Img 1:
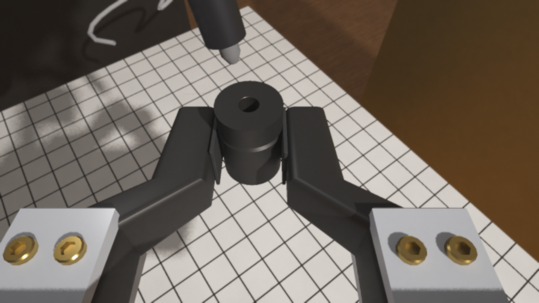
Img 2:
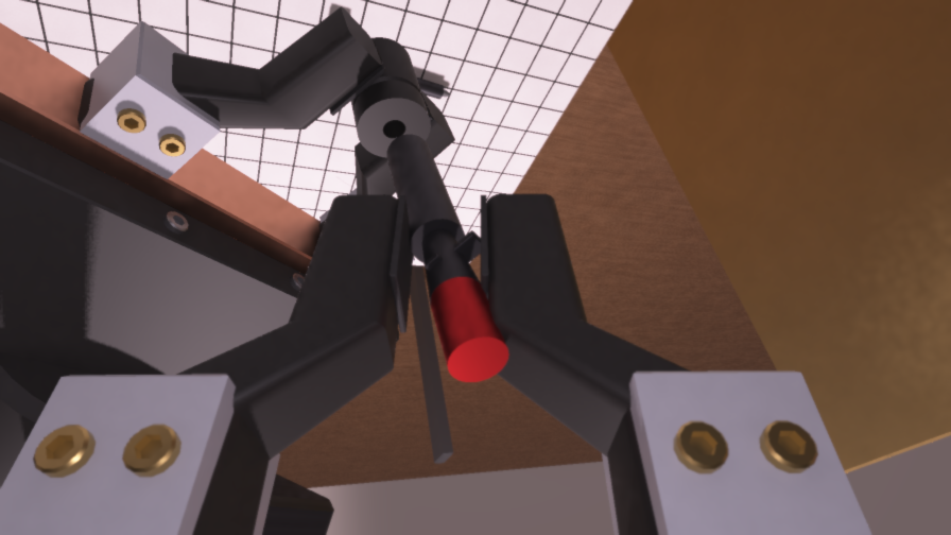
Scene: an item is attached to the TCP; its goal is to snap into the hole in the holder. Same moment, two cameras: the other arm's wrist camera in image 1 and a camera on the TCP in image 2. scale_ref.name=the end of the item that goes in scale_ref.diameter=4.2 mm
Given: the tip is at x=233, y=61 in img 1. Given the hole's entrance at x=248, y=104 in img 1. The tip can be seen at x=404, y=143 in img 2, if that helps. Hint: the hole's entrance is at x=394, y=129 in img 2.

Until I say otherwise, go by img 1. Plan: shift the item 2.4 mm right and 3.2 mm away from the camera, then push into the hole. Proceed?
No. That move goes the wrong way. Swing the item's rear end 12° right and 10° toward the camera, pivoting on its tip. Move the item 2.4 mm right and 3.2 mm toward the camera. Then guide it straight in.
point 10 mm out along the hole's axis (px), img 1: x=246, y=68
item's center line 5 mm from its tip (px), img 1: x=225, y=39
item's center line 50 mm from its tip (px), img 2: x=459, y=305
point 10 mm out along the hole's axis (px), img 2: x=402, y=160
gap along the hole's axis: 9.4 mm
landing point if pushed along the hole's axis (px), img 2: x=396, y=113
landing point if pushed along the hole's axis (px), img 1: x=237, y=95
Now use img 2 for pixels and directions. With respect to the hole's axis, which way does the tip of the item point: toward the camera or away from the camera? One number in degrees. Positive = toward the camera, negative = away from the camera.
-16
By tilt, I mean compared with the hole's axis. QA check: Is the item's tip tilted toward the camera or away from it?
The tip is tilted 16° away from the camera.
